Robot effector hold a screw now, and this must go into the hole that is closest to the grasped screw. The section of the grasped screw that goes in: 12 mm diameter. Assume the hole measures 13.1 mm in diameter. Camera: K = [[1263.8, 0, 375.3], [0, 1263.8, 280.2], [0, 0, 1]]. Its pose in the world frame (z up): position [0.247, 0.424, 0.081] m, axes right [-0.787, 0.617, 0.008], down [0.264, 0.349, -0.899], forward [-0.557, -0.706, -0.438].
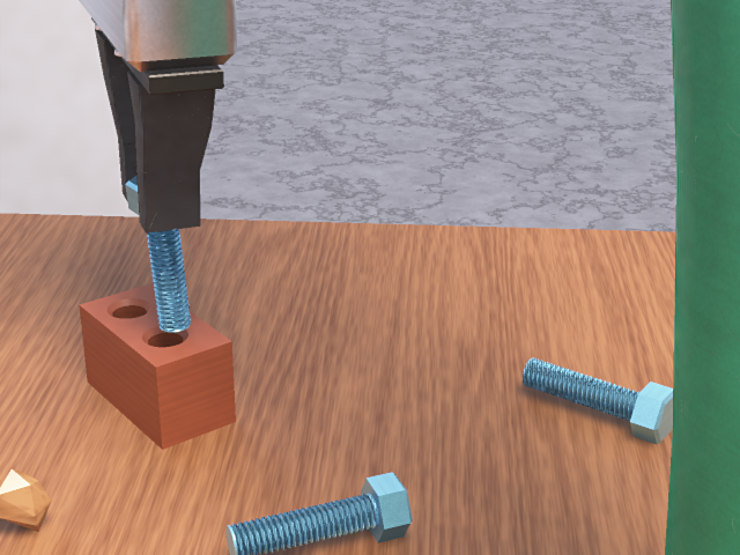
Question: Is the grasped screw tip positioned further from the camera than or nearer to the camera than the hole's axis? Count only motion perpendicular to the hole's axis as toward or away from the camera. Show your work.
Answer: Tip at (175, 325), hole at (165, 336)
Gap along the axis ≈ 5.2 mm
Pushed straight in, it lands at (176, 337)
Its miss has a component of 2.4 px nearer to the camera
Scale that way ≈ 1.28 px/mm
Offset = 2.4 / 1.28 = 1.9 mm
Final answer: Nearer

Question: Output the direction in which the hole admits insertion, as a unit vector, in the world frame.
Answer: [0.00, 0.00, -1.00]

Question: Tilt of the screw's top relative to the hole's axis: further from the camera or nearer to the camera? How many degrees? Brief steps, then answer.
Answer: If it were straight, the screw would be seen about 62° from end-on
It's seen about 61° from end-on
Its top leans 62 - 61 = 1° nearer to the camera, so its tip points further from the camera
Final answer: 1° nearer

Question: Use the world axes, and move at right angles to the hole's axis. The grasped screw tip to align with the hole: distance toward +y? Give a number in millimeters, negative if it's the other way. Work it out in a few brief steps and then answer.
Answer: Move to the right ≈ -3.9 mm, along [-0.88, 0.47, 0.00]
Move further from the camera ≈ 1.9 mm, along [-0.47, -0.88, 0.00]
y: -3.9 × 0.47 + 1.9 × -0.88 = -3.5 mm
Final answer: -3.5

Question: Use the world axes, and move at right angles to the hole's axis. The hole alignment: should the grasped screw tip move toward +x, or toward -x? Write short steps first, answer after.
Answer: Move to the right ≈ -3.9 mm, along [-0.88, 0.47, 0.00]
Move further from the camera ≈ 1.9 mm, along [-0.47, -0.88, 0.00]
x: -3.9 × -0.88 + 1.9 × -0.47 = 2.5 mm
Final answer: +x

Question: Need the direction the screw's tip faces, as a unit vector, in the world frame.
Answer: [-0.05, 0.01, -1.00]

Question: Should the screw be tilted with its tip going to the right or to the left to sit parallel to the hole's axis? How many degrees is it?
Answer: 3° left

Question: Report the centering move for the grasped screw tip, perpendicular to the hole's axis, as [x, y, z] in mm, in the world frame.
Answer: [2.6, -3.5, 0.0]
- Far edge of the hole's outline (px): (164, 328)
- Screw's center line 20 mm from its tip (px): (169, 277)
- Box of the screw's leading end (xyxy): [159, 317, 190, 333]
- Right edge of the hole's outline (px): (182, 334)
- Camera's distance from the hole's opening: 47.6 cm
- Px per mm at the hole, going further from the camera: 1.3
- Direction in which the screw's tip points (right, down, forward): [0.04, 0.89, 0.46]
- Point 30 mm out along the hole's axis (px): (159, 263)
